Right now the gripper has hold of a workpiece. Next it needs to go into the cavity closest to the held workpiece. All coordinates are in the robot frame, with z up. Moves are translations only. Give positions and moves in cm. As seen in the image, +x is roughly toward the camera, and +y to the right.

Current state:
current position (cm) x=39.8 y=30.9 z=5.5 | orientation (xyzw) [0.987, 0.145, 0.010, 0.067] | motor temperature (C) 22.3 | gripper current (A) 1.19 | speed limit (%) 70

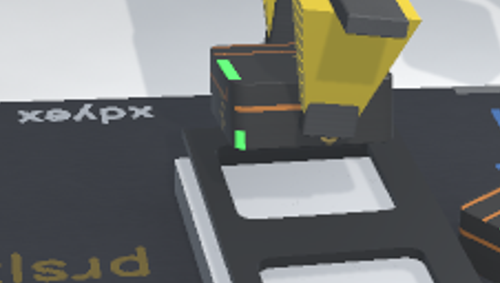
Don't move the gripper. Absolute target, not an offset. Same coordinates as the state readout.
x=39.8 y=30.9 z=5.5
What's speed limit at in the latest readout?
70%
